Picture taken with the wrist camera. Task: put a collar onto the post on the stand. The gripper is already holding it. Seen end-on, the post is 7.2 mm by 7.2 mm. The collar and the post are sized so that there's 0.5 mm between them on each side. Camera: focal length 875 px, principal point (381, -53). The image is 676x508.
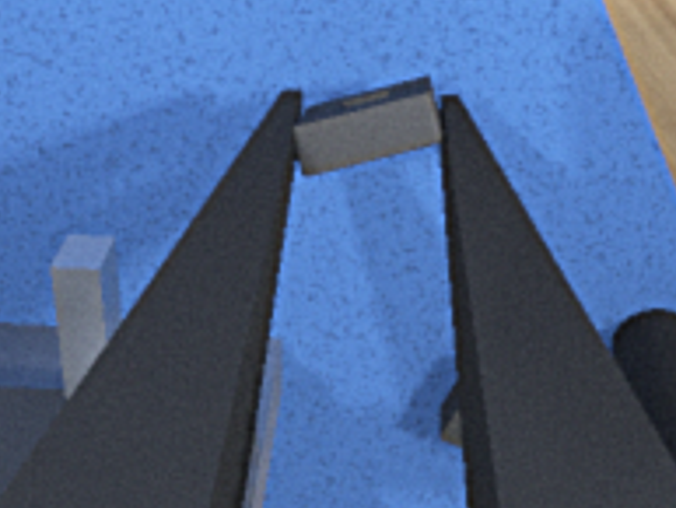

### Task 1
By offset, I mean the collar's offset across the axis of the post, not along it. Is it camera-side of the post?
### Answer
No.
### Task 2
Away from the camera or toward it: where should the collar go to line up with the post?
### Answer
Toward it
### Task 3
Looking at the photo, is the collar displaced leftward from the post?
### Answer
No
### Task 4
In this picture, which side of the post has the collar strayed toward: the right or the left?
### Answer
It has strayed toward the right.
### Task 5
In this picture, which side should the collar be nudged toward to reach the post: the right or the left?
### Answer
It should be nudged toward the left.
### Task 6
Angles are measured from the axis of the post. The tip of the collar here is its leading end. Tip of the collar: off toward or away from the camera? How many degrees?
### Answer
Toward, 25°
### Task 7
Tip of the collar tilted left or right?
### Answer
Right
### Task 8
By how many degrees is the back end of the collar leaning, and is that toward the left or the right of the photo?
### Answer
13°, toward the left.
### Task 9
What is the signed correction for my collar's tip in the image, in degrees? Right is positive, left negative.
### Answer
-13°
